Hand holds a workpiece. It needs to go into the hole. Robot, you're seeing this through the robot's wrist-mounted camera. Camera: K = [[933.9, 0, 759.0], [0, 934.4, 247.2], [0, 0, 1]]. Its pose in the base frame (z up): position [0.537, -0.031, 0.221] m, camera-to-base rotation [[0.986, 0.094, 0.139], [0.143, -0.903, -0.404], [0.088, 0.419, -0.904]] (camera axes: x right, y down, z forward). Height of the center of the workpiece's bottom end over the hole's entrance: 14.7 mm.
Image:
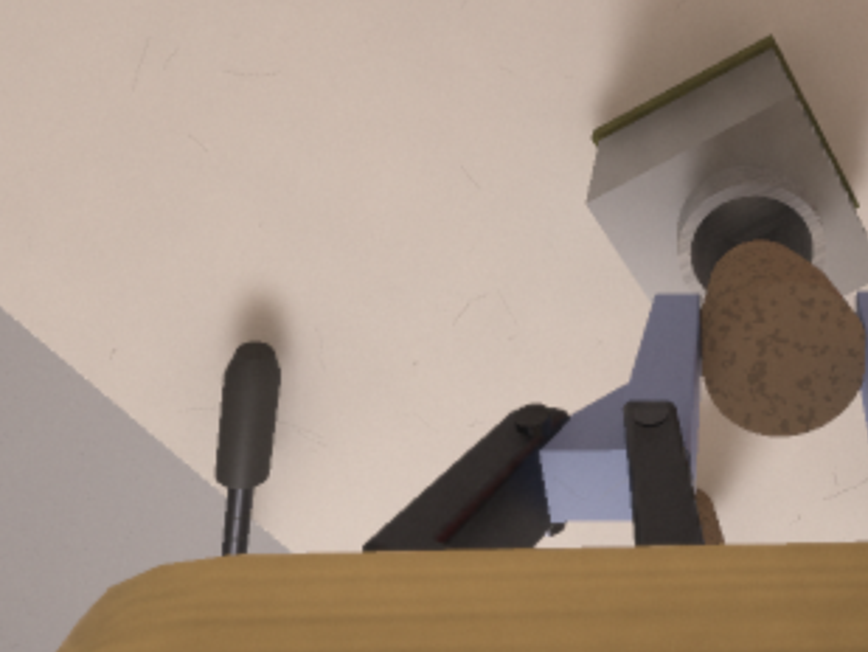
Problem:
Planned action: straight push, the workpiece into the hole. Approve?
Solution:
No. Tilt the workpiece's tail end 4° left and 7° to the far side, pivoting on its leading end. Then guide it straight in.
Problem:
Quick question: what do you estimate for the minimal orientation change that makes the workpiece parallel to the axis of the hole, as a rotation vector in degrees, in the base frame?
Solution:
[8, -1, 0]
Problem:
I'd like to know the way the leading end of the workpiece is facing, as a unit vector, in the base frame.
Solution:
[-0.02, -0.14, -0.99]
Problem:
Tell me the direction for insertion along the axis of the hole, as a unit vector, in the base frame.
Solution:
[0.00, 0.00, -1.00]
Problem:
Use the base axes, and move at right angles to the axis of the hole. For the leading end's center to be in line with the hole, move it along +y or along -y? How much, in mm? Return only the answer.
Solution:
0 mm
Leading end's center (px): (758, 288)
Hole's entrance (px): (752, 253)
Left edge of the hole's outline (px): (691, 265)
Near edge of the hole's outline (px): (741, 197)
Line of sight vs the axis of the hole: 26°
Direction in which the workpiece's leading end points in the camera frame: [-0.13, -0.29, 0.95]
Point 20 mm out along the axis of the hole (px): (761, 301)
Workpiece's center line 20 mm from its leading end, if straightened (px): (769, 345)
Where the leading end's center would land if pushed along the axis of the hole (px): (752, 254)
